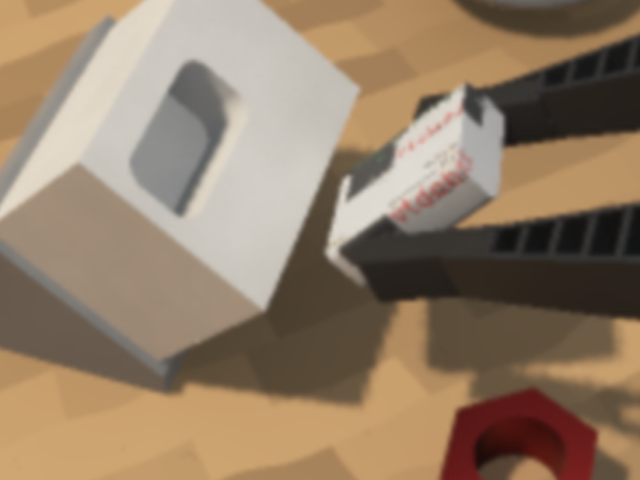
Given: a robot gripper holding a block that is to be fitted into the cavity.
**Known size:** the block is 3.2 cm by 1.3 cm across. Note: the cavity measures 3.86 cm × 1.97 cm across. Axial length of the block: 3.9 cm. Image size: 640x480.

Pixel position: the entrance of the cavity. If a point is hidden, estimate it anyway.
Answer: [190, 137]

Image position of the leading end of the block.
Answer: [355, 229]

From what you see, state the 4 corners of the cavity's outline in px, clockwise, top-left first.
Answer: [189, 50], [253, 105], [192, 228], [121, 171]

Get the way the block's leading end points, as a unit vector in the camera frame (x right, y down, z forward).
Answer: [-0.66, 0.57, 0.49]

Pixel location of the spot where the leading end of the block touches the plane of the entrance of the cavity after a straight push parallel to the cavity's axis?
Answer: [341, 237]

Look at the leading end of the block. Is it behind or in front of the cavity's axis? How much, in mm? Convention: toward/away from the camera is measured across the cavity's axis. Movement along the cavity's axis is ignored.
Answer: 24.4 mm behind

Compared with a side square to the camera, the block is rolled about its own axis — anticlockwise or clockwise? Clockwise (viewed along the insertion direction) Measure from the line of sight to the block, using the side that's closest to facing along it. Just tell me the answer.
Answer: anticlockwise

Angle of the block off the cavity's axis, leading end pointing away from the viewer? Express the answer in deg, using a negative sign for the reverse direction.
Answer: -13

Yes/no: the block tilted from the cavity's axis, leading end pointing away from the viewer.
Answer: no

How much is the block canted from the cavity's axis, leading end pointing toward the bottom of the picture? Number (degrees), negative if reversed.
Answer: 6
